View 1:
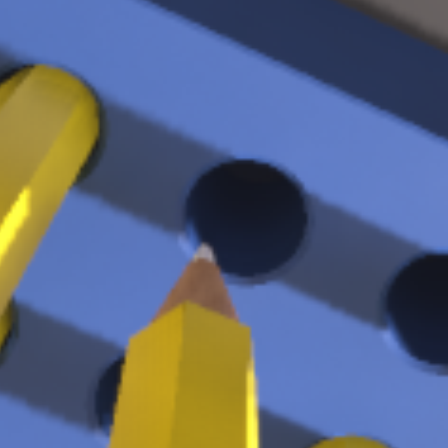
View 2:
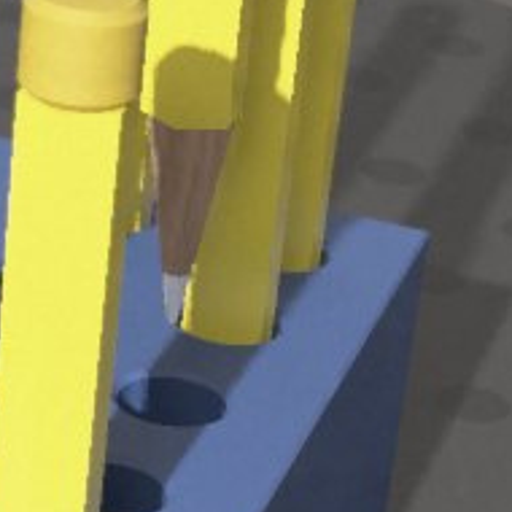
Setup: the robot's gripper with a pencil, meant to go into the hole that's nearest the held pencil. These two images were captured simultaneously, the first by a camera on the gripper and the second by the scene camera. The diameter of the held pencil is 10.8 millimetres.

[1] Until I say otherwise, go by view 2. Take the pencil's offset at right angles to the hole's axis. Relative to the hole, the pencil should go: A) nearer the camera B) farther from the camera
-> A

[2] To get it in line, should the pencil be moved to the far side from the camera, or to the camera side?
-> To the camera side, 3 mm.

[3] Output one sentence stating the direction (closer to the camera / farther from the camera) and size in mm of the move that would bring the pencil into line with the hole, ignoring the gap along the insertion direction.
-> Move it 3 mm closer to the camera.

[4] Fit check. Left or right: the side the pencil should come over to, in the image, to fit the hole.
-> Right

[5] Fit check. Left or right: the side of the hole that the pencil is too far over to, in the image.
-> Left

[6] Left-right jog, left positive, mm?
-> -1 mm

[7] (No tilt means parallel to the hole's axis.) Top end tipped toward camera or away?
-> toward

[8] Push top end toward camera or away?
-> away

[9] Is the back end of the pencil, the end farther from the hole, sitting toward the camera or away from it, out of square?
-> Toward the camera
